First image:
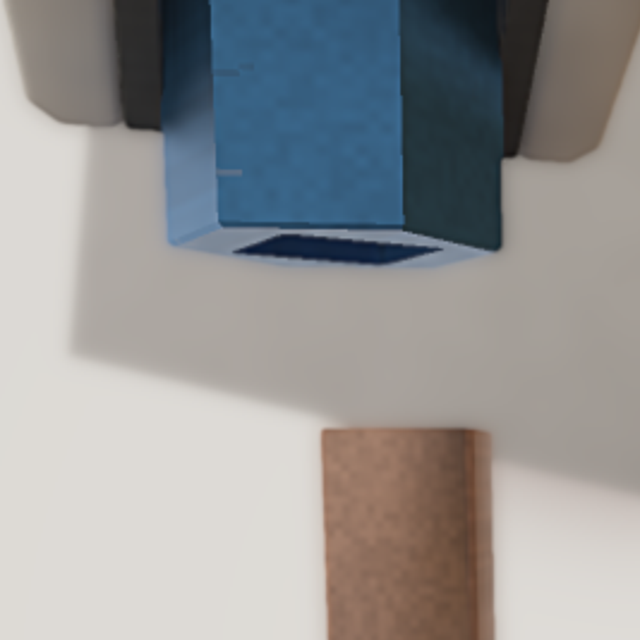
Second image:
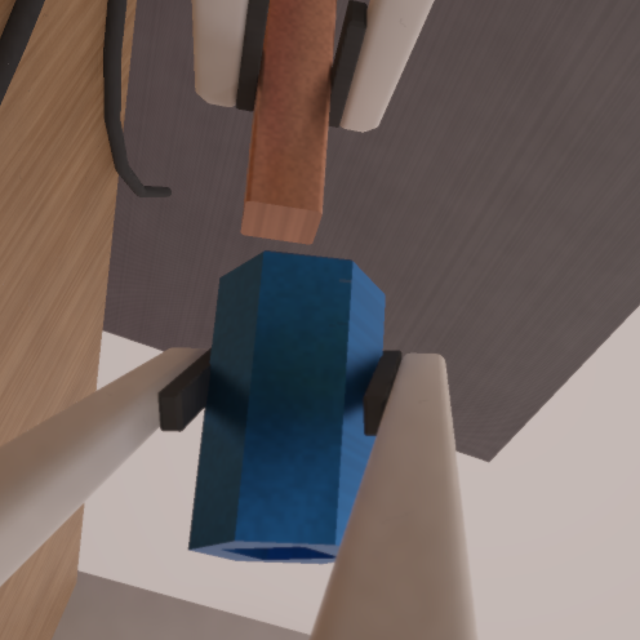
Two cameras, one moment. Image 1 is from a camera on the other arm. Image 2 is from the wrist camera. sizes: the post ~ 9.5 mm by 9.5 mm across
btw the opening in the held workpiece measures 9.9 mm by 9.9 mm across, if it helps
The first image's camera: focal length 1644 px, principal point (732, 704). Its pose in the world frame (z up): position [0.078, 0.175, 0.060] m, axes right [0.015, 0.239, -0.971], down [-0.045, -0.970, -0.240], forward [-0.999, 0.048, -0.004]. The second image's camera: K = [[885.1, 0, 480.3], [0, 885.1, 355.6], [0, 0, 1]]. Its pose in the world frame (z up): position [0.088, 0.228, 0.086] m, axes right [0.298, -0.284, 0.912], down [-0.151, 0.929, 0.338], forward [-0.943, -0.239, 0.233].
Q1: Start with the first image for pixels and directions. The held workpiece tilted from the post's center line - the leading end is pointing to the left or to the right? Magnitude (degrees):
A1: 0°
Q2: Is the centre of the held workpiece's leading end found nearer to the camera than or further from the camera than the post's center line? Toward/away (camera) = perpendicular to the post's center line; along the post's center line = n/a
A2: Nearer
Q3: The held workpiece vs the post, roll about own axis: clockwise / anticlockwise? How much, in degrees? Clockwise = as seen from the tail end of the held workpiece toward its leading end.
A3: 34° anticlockwise
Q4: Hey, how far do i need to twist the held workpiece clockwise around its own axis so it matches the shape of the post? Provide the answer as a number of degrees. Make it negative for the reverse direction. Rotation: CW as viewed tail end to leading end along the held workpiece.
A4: 34
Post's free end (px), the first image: (409, 429)
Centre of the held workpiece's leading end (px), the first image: (336, 250)
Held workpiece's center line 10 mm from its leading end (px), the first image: (332, 76)
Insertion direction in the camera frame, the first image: [0.00, 0.99, 0.13]
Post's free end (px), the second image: (280, 223)
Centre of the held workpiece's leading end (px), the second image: (304, 284)
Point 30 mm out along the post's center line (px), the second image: (260, 449)
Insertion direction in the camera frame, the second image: [0.00, -0.94, 0.34]
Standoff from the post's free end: 10.4 mm
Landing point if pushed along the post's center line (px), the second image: (310, 209)
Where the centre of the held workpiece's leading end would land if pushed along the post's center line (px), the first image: (342, 426)
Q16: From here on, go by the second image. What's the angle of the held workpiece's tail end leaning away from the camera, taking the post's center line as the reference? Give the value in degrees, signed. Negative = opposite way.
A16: 0
